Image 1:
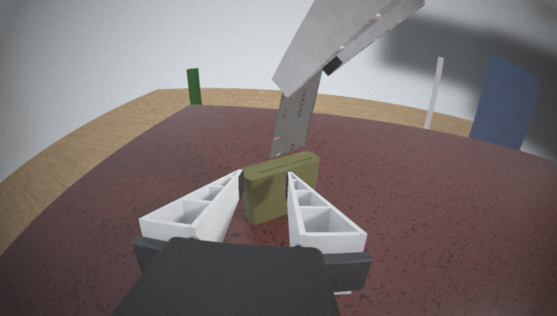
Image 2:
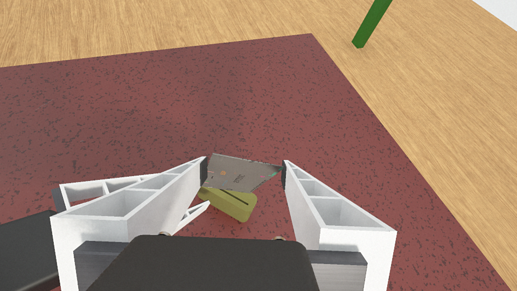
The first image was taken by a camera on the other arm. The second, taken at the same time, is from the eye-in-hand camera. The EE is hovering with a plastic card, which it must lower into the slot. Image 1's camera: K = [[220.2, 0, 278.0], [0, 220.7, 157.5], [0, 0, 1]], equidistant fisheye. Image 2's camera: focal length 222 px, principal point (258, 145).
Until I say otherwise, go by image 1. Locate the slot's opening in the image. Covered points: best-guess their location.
(287, 164)
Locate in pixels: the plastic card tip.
(288, 151)
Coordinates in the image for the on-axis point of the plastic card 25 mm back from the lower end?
(295, 123)
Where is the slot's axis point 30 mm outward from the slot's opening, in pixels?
(288, 134)
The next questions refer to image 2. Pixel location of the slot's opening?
(226, 192)
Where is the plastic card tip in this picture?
(225, 189)
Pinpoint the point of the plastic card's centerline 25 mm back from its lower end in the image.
(231, 183)
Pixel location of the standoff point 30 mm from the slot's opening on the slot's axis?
(227, 182)
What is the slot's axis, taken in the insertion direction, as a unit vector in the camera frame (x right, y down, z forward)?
[-0.15, 0.51, 0.85]
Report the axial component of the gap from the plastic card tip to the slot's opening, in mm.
14.6
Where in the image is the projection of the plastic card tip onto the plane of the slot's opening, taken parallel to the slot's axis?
(225, 194)
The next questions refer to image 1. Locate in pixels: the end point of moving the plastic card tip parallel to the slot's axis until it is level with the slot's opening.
(288, 166)
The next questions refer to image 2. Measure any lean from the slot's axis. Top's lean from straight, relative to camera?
5° toward the camera.
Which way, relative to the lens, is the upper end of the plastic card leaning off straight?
Toward the lens
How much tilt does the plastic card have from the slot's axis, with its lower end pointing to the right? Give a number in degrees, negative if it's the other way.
-11
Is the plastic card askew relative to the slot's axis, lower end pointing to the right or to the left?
Left
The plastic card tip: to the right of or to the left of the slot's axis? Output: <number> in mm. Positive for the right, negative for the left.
-1.1
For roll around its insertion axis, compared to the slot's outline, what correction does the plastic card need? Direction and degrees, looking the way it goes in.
Clockwise 25°
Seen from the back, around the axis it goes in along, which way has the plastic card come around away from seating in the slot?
Counterclockwise
